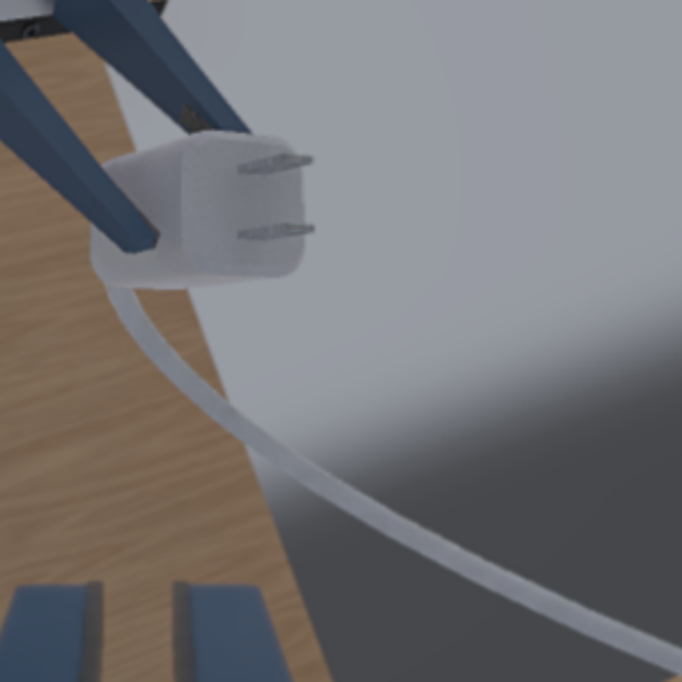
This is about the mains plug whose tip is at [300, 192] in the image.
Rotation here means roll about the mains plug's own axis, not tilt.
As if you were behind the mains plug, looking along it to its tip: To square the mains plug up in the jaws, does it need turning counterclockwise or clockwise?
Clockwise
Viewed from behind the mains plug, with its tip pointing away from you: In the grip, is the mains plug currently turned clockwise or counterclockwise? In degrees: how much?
16.3 deg counterclockwise
